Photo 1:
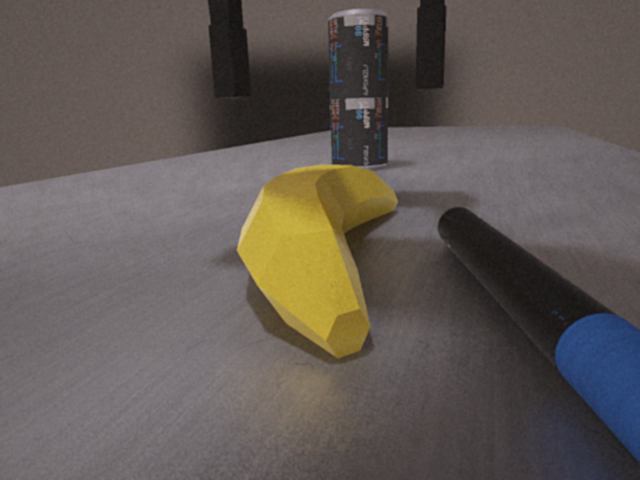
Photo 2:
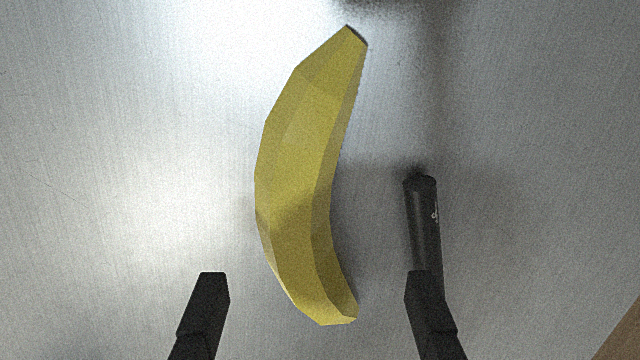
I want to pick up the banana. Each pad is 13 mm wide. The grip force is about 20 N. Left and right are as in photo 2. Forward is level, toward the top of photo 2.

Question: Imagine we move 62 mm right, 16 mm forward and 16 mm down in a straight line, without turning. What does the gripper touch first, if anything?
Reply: Nothing
